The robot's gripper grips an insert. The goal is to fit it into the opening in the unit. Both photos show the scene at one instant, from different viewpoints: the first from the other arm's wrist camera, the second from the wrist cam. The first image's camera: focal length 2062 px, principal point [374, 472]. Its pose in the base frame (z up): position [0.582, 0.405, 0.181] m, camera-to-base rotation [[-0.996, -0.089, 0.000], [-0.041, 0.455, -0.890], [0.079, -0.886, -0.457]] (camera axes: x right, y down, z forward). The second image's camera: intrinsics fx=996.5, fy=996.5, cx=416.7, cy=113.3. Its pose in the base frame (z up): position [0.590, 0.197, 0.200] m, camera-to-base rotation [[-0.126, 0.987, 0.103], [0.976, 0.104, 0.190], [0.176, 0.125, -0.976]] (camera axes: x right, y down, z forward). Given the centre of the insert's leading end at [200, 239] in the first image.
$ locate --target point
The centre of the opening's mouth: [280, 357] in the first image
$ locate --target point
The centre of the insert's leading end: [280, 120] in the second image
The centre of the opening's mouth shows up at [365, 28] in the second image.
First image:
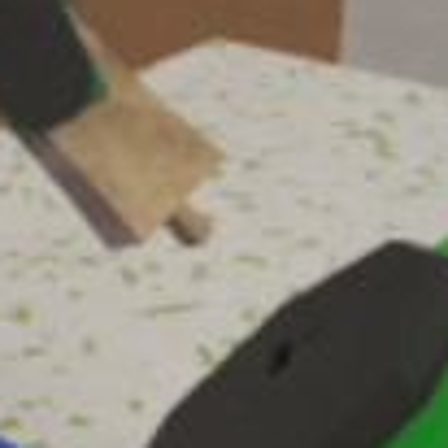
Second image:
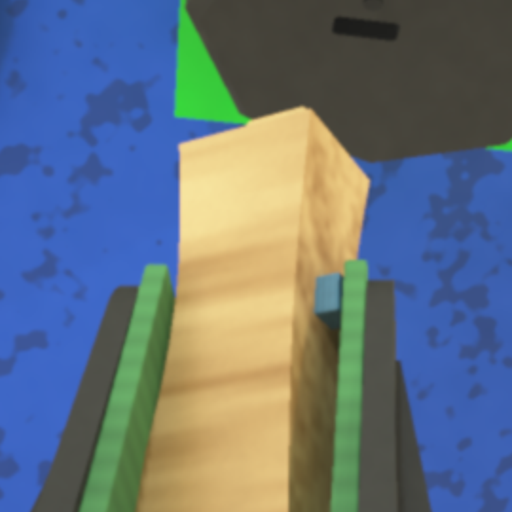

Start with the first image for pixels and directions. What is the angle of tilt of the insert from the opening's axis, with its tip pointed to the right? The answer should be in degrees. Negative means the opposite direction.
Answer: 1

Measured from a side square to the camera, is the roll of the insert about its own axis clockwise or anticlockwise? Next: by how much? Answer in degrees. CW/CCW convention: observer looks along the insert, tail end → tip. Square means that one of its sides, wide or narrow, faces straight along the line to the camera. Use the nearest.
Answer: Hard to tell from this view: somewhere between 8° anticlockwise and 41° anticlockwise. A closer look or another angle would help.

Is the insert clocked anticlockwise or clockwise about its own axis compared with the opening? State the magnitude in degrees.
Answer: 34° anticlockwise

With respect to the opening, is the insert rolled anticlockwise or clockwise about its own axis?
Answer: anticlockwise

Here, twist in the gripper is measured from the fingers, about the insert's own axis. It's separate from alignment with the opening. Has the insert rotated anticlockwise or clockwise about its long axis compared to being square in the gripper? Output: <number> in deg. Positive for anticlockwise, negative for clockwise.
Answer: 21

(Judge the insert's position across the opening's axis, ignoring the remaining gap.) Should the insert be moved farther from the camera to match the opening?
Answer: No

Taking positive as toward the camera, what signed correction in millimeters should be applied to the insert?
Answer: +8.2 mm
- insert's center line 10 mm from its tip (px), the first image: [133, 170]
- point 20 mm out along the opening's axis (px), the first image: [148, 215]
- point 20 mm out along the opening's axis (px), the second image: [367, 182]
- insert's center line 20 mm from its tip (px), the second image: [266, 306]
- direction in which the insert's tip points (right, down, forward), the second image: [-0.02, -0.80, 0.60]
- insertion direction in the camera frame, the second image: [-0.04, -0.78, 0.62]
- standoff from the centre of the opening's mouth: 13.1 mm
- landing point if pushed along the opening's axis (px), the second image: [286, 23]
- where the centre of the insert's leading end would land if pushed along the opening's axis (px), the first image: [282, 329]
